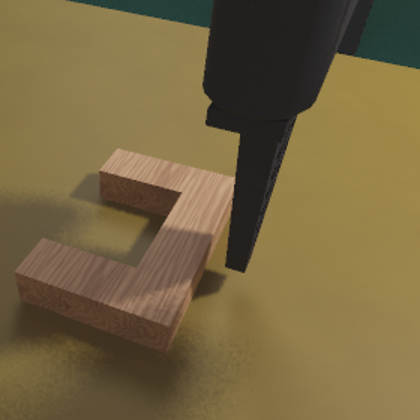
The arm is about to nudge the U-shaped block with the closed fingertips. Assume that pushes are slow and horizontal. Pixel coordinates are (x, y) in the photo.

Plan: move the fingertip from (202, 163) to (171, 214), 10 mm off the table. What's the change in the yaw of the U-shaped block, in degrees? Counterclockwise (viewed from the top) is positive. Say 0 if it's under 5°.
0
